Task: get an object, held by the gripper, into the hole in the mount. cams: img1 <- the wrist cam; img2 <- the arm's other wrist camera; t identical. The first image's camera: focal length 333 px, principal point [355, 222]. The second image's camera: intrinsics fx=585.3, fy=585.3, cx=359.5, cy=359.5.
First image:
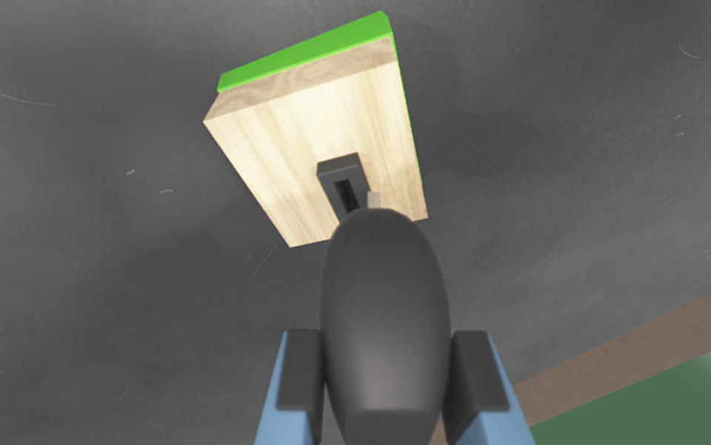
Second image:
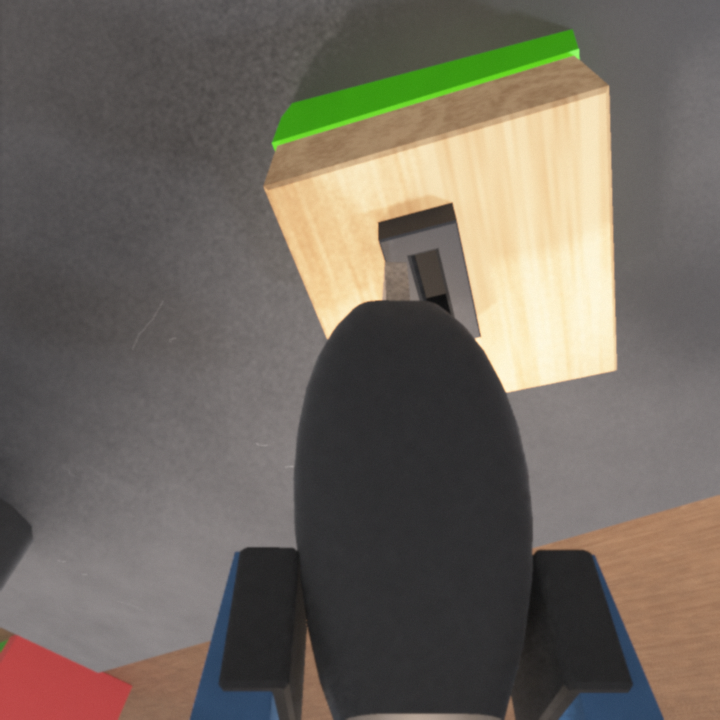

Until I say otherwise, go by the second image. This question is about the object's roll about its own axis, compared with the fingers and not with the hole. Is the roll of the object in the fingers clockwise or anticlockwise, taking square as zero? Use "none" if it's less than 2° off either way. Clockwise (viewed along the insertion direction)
none
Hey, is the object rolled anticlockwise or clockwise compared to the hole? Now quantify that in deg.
18° clockwise
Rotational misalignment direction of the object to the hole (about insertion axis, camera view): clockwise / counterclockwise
clockwise
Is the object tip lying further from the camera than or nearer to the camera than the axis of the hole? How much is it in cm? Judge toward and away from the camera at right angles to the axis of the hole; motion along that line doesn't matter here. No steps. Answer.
0.30 cm nearer
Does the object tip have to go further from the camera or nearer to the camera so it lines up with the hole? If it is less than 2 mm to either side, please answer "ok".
Further
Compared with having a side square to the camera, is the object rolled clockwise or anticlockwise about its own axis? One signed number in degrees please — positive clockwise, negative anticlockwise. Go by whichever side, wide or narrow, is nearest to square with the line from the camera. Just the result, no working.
6
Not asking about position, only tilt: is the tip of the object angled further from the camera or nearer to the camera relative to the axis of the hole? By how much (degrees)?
8° nearer
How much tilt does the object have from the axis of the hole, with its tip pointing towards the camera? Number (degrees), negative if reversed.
8
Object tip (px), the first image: [372, 210]
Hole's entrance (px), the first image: [349, 200]
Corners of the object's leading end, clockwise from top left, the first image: [367, 191], [379, 191], [376, 228], [366, 228]
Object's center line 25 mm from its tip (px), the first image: [375, 259]
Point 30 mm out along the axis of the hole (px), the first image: [349, 266]
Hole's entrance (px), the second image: [433, 292]
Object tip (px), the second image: [392, 295]
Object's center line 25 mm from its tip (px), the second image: [398, 397]
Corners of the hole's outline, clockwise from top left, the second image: [410, 257], [435, 251], [453, 325], [430, 330]
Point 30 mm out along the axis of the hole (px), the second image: [448, 395]
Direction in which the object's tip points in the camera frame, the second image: [0.00, -0.74, 0.67]
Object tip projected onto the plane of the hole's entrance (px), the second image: [392, 284]
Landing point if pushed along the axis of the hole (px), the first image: [371, 203]
